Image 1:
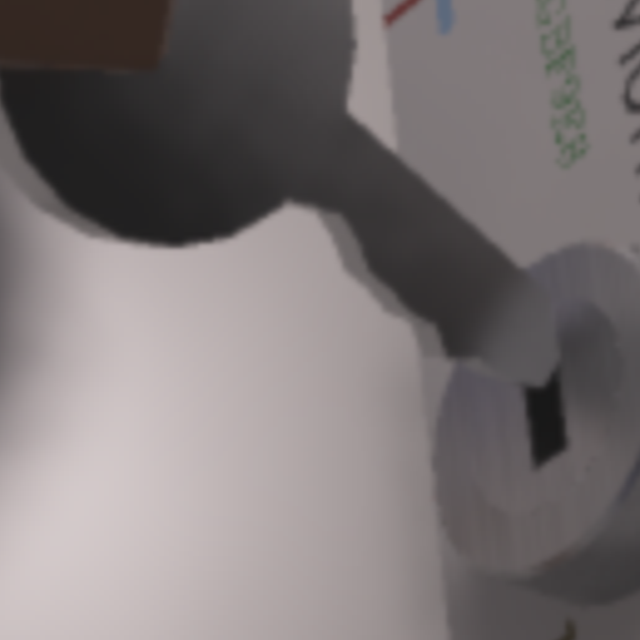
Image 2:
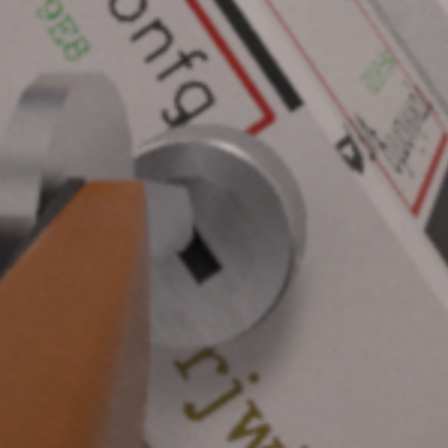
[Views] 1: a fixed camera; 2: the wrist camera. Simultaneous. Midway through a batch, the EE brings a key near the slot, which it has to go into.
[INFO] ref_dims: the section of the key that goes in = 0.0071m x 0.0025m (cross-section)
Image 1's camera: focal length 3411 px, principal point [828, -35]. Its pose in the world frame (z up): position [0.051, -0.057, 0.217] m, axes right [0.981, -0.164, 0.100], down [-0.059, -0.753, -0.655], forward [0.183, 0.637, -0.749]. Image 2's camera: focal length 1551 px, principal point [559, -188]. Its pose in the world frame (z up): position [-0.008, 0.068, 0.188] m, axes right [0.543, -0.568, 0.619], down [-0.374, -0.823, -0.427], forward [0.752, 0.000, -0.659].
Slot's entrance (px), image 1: [544, 404]
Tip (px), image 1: [538, 371]
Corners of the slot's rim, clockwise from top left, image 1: [520, 363], [554, 338], [569, 447], [534, 472]
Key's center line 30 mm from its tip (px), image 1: [185, 58]
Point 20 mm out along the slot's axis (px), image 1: [274, 296]
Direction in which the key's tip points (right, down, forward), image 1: [0.60, 0.63, 0.50]
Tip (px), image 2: [179, 227]
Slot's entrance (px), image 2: [189, 244]
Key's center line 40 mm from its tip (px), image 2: [25, 215]
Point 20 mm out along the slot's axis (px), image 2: [127, 313]
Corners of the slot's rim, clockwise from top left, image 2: [154, 220], [179, 203], [223, 268], [198, 285]
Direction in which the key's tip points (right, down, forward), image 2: [0.04, 0.28, 0.96]
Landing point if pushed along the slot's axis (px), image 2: [180, 225]
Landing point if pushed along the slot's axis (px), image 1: [545, 374]

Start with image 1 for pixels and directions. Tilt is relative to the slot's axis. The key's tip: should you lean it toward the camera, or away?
away

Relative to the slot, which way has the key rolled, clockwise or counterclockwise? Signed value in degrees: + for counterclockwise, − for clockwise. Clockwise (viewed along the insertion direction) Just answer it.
-35

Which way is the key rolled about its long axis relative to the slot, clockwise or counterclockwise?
Clockwise

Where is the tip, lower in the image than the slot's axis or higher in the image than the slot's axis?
Higher

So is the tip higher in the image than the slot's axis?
Yes

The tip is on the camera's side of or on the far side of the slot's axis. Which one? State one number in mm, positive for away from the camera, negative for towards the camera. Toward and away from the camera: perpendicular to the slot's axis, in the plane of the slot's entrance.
+1.1

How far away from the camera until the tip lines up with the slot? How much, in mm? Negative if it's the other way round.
-1.1

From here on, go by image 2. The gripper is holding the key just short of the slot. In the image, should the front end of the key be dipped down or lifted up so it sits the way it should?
up

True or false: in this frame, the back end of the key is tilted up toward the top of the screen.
True
